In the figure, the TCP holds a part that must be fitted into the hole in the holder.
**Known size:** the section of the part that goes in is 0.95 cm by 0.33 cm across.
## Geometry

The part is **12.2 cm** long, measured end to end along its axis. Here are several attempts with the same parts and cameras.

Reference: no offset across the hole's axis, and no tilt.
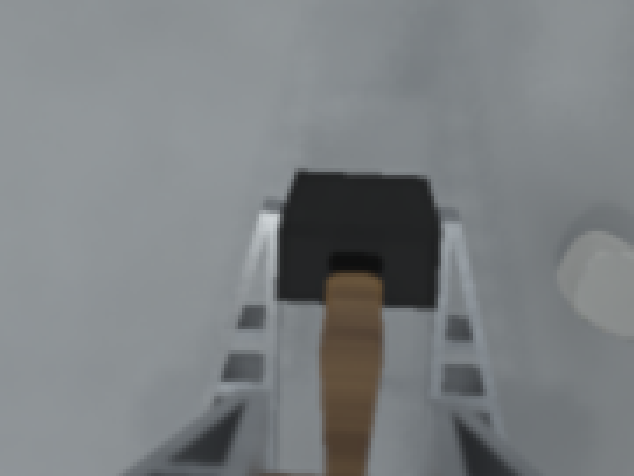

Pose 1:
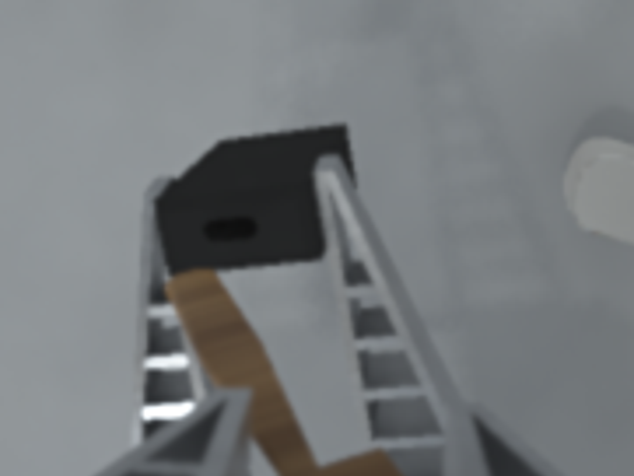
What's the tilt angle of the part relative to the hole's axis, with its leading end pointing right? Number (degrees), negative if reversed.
-24
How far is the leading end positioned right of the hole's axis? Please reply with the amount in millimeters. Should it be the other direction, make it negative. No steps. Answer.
-3.8
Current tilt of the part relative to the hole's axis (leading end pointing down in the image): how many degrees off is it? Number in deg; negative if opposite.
+4
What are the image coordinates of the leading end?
[187, 277]
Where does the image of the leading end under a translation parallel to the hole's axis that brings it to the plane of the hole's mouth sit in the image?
[211, 247]
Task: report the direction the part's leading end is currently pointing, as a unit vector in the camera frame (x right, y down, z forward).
[-0.24, -0.17, 0.96]

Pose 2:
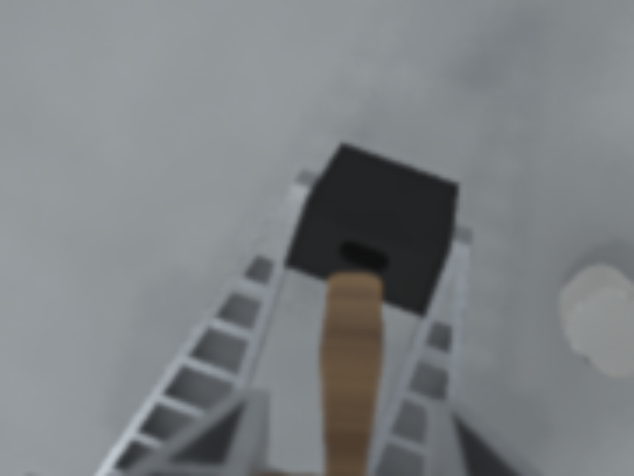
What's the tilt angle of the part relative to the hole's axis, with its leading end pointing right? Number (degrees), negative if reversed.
-5
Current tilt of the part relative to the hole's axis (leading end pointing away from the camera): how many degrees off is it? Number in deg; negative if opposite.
+5
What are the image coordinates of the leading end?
[354, 278]
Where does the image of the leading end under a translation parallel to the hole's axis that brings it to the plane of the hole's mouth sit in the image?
[370, 237]
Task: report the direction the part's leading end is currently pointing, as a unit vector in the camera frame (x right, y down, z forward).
[0.07, -0.17, 0.98]

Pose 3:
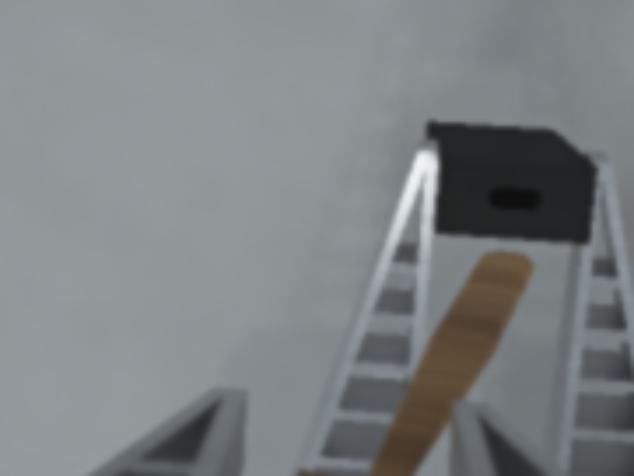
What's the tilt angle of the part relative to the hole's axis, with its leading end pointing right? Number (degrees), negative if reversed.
+16
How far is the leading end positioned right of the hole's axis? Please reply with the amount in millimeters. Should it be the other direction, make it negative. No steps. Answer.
-4.2
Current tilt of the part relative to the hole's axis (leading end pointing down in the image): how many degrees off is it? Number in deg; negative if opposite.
-4
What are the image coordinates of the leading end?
[510, 257]
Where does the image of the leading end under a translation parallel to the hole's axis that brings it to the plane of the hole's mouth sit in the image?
[493, 222]
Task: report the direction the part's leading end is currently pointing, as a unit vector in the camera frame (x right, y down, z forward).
[0.34, -0.24, 0.91]

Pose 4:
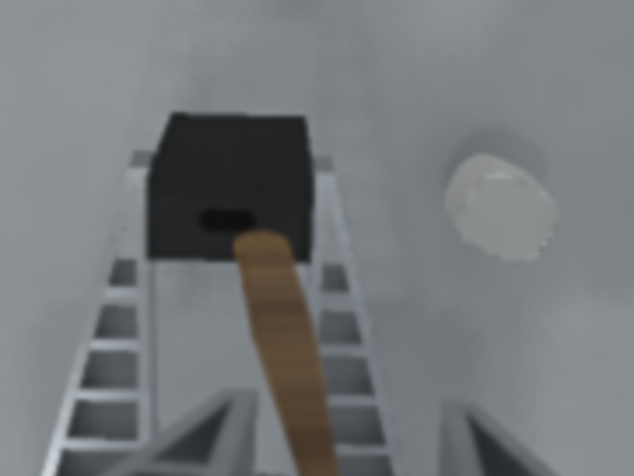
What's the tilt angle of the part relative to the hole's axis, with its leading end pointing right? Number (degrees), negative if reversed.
-5
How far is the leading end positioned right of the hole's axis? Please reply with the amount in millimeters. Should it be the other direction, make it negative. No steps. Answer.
+6.2
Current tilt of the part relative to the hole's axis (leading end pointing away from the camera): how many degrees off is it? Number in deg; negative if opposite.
0
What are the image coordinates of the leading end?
[259, 237]
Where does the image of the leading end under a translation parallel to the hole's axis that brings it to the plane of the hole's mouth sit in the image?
[259, 226]
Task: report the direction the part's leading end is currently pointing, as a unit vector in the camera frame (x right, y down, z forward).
[-0.11, -0.27, 0.95]

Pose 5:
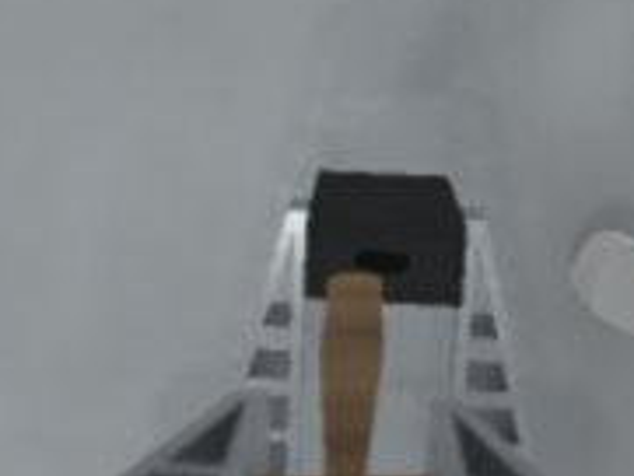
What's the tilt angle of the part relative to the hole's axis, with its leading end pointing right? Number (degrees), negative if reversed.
0
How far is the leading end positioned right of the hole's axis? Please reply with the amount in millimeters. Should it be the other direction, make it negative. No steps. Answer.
-5.1
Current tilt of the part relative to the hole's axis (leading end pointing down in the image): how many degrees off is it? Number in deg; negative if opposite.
0
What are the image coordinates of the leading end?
[354, 278]
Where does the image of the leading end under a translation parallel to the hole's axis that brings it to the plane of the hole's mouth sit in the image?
[355, 259]
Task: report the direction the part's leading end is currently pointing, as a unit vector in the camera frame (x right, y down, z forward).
[0.07, -0.17, 0.98]

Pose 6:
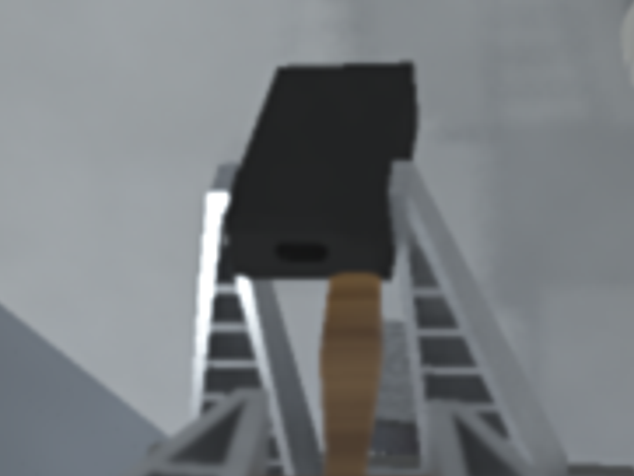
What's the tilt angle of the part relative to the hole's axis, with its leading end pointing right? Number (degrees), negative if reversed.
-1
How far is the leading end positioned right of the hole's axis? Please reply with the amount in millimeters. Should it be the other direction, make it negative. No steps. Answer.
+10.8
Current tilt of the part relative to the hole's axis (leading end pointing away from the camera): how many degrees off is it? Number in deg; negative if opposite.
+27
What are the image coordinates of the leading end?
[354, 278]
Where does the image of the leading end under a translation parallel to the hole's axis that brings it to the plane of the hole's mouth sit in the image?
[360, 249]
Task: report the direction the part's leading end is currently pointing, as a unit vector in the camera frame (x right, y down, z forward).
[0.07, -0.17, 0.98]

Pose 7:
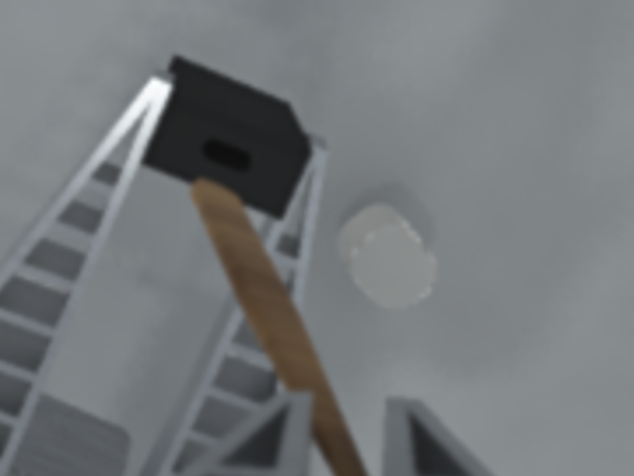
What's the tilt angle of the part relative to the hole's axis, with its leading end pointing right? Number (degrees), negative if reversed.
-10
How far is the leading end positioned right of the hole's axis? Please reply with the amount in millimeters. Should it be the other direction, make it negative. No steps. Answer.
-4.0
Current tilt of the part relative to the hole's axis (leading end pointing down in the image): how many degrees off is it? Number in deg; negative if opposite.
-10
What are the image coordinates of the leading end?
[210, 187]
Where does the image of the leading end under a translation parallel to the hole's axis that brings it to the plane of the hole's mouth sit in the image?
[207, 150]
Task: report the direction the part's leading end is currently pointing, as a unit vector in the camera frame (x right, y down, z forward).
[-0.27, -0.40, 0.88]
